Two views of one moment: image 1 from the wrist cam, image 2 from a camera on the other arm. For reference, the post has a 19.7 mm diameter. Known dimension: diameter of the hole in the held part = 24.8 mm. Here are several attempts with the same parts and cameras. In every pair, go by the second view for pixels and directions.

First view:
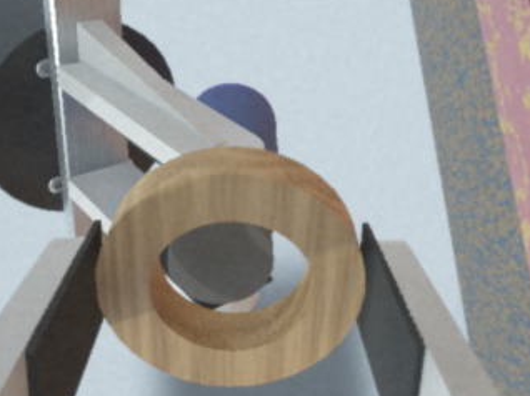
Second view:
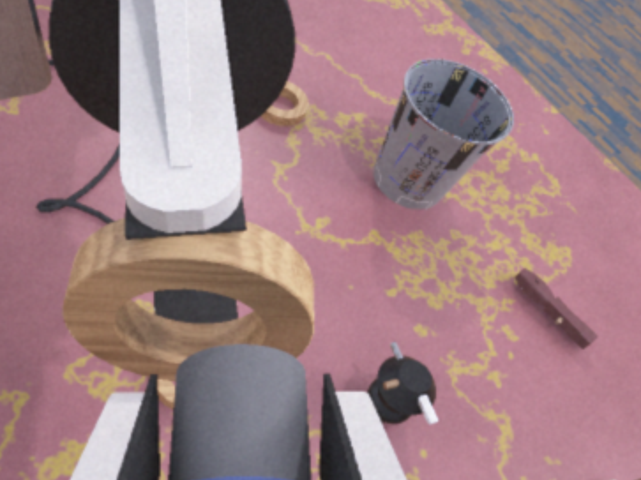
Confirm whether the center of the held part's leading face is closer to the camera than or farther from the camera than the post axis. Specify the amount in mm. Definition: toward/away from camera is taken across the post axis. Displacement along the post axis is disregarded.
farther, 3.0 mm
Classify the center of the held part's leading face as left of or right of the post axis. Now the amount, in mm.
left, 8.2 mm
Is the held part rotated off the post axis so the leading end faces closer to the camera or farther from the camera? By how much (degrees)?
farther, 1°

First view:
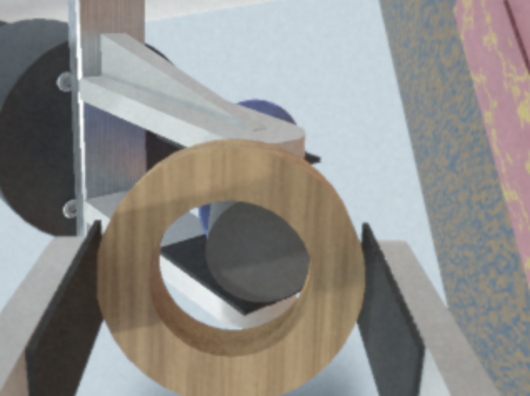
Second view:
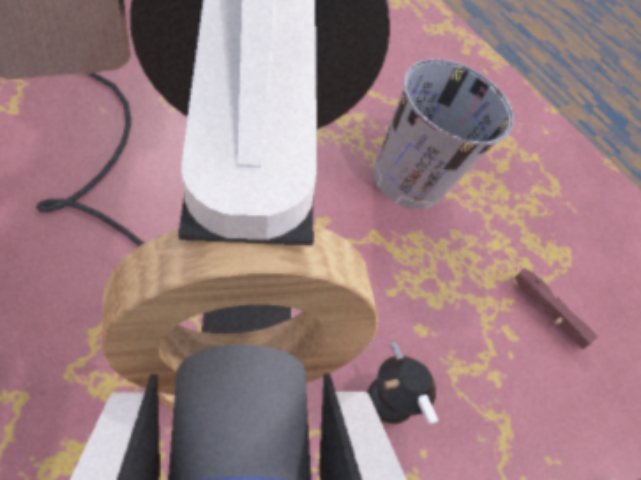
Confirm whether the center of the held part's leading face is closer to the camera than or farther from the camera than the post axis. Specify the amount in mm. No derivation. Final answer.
closer, 4.8 mm
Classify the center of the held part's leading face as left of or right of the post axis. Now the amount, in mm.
right, 0.3 mm
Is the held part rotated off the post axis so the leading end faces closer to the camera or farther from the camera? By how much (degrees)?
farther, 3°

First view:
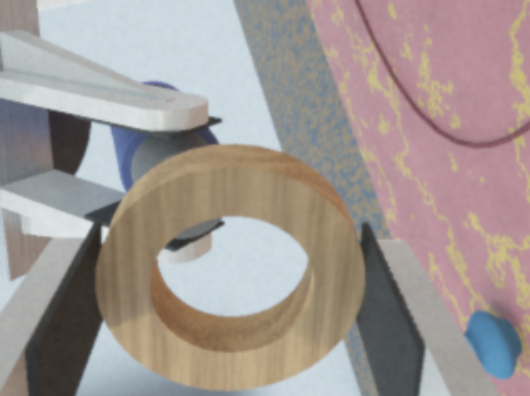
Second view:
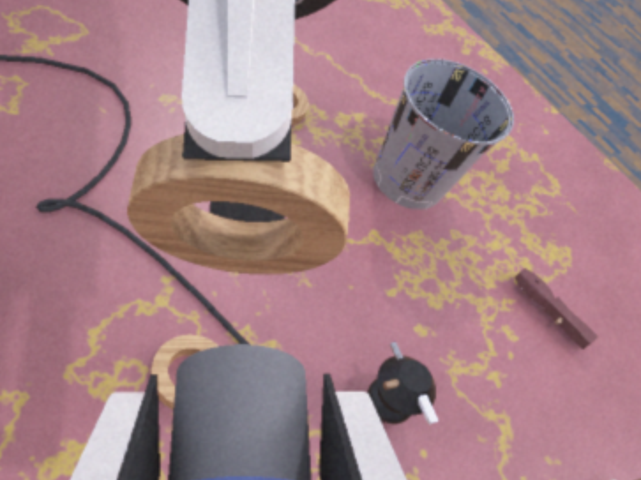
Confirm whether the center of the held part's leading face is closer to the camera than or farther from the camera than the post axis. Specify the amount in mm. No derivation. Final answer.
farther, 2.8 mm
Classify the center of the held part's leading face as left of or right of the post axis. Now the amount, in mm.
left, 1.0 mm
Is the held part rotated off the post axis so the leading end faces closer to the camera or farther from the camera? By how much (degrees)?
farther, 15°

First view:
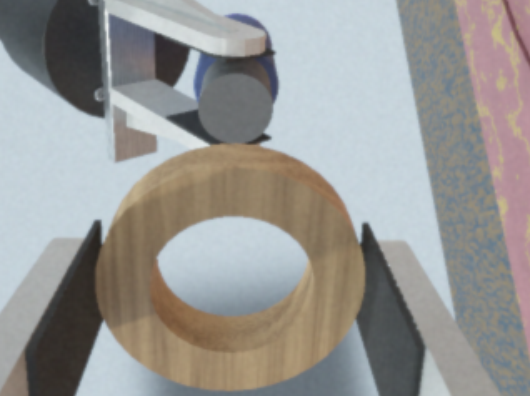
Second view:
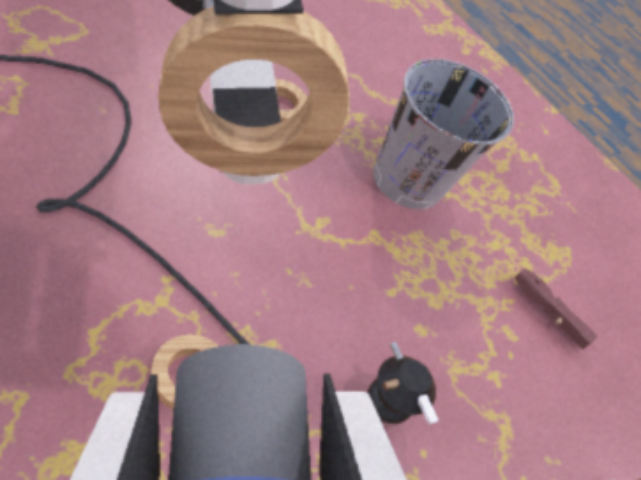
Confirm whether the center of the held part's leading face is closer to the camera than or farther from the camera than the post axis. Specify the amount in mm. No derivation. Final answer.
farther, 0.2 mm
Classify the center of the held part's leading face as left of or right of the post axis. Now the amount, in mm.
right, 2.3 mm
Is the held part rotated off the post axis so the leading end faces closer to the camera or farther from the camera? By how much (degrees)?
0°
